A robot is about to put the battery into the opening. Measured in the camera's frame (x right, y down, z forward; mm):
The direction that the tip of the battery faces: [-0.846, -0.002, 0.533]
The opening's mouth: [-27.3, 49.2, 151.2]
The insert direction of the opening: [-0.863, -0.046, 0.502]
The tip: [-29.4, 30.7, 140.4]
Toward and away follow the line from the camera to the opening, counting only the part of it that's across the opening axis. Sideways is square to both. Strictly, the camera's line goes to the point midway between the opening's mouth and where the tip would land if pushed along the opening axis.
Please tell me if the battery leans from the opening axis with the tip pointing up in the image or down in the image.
down
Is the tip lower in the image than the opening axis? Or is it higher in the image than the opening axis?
higher
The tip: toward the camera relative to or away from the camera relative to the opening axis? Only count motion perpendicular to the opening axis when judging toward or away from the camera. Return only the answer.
toward
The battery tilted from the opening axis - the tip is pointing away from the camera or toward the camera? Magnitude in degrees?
away, 3 deg
